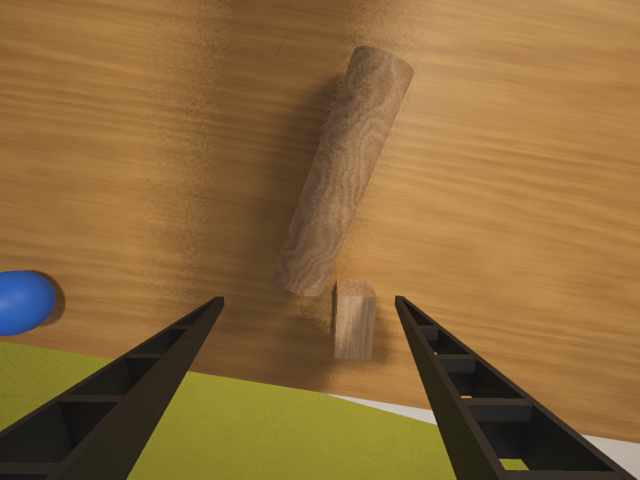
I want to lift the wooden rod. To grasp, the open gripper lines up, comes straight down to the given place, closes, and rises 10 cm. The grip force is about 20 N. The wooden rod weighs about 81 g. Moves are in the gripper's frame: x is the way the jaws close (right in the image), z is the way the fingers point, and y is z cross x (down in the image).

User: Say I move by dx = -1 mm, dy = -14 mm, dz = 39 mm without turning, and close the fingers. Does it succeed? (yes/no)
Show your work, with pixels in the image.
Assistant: Open fingertips: [242, 247] and [380, 246]
Their height above the table: 41 mm
Way in: clear.
Between the pads: nothing. They close 6 mm short of it.
Answer: no

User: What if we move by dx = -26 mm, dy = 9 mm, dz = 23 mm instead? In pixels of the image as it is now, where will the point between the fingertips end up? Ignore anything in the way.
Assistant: [263, 297]

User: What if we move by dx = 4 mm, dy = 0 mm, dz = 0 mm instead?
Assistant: [317, 301]

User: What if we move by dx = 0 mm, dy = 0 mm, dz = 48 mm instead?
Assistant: [313, 263]

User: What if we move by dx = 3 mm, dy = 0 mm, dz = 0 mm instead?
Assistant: [316, 301]
